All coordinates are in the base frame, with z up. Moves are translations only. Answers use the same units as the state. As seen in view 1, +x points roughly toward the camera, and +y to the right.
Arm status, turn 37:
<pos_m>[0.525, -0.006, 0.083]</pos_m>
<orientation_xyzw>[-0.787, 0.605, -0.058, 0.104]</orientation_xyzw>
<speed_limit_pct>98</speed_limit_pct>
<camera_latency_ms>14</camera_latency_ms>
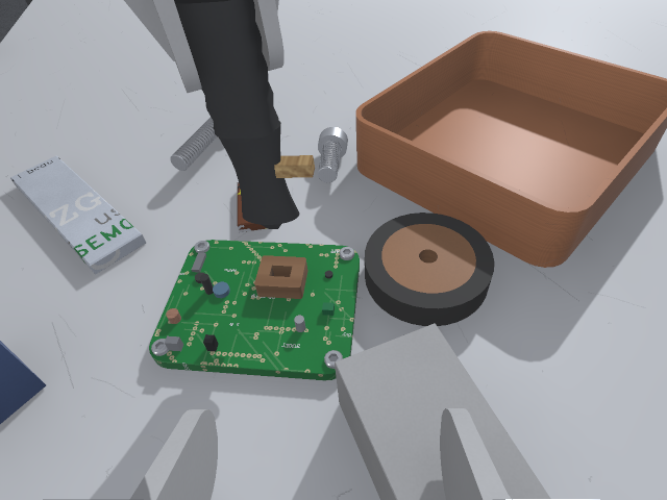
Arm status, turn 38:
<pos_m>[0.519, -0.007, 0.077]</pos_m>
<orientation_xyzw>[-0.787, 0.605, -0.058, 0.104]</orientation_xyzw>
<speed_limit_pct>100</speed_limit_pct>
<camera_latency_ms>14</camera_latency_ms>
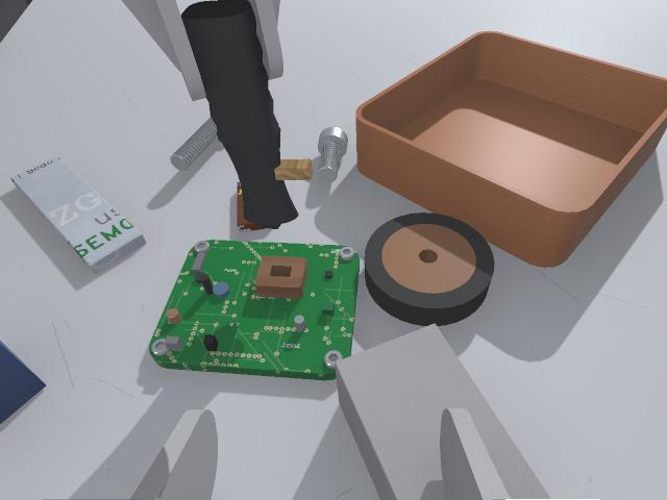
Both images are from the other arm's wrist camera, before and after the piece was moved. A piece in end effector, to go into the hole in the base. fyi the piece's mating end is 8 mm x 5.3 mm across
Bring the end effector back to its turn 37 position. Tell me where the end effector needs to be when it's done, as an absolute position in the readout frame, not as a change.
[0.525, -0.006, 0.083]
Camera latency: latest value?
14 ms
